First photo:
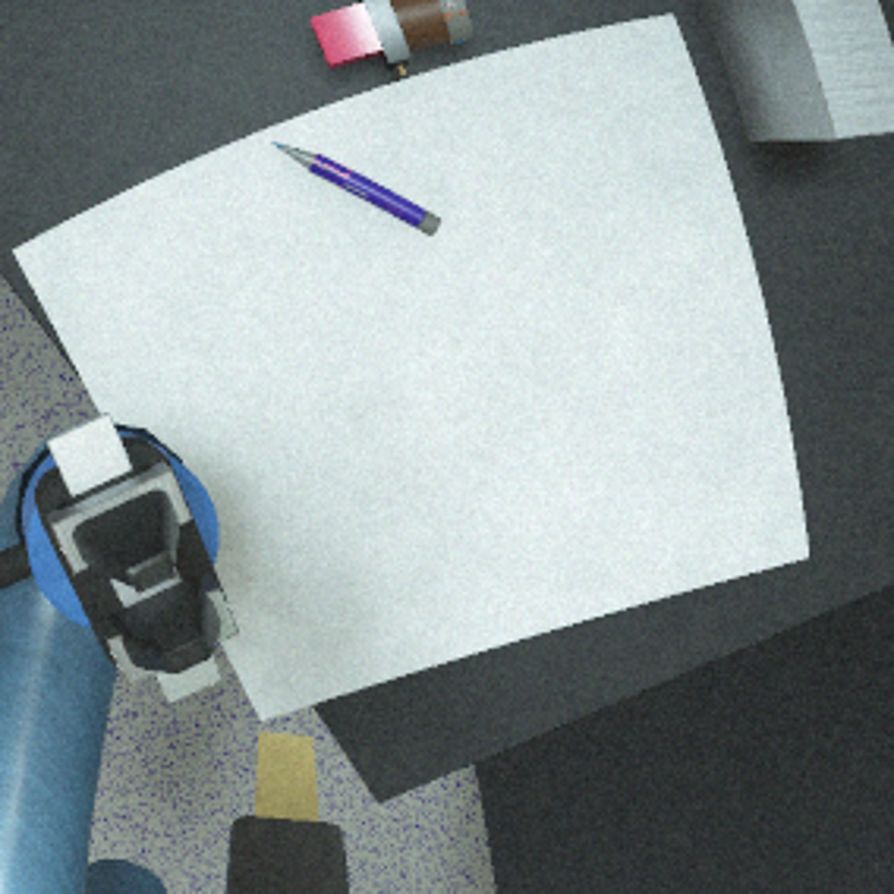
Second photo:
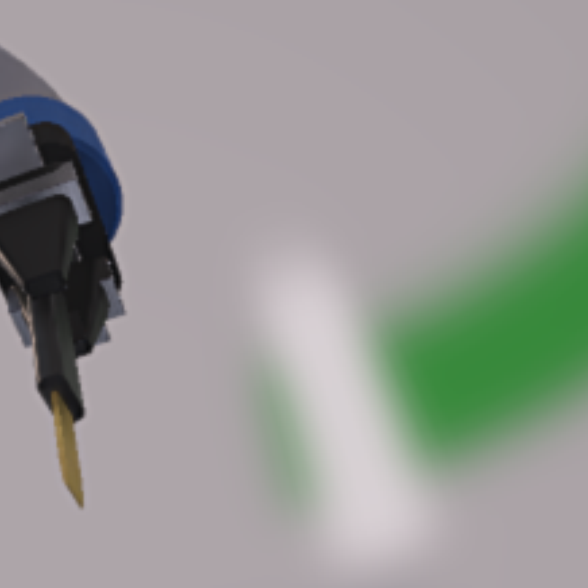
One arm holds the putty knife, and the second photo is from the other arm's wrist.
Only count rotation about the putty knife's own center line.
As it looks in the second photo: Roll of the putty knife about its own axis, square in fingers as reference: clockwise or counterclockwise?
counterclockwise
